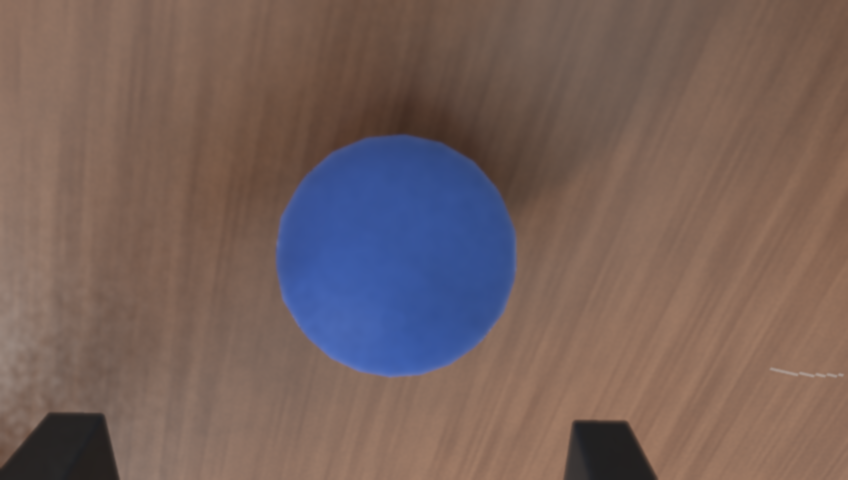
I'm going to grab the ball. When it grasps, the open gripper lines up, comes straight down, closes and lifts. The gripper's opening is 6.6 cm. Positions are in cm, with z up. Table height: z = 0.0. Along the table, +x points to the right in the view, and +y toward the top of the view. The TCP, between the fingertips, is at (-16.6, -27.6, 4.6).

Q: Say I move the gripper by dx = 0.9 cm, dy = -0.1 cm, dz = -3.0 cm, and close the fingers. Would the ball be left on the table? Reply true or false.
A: true

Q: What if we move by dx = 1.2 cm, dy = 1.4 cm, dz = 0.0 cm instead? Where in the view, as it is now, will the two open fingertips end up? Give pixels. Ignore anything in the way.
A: (182, 385) and (659, 392)

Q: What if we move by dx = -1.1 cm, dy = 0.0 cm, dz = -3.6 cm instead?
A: (131, 325) and (471, 331)

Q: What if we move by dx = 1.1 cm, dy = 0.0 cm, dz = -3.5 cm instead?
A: (242, 330) and (585, 336)

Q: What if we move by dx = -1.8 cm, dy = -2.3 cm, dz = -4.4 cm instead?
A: (133, 394) and (434, 399)

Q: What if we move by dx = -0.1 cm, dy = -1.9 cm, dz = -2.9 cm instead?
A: (189, 429) and (524, 434)
